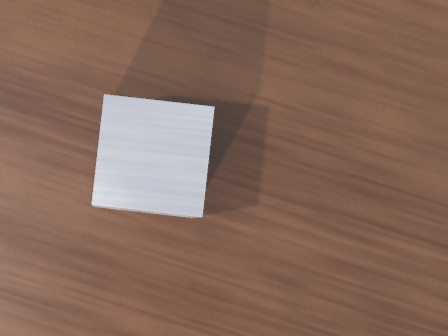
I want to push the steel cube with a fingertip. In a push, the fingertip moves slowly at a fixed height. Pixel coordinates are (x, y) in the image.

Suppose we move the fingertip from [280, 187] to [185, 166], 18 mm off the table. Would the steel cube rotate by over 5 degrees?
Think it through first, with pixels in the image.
In the image, it goes mostly left.
The center of mass is at [150, 160].
The push's line passes through the center of mass.
Pushing left, through the center of mass, slides it with almost no turn.
Answer: No
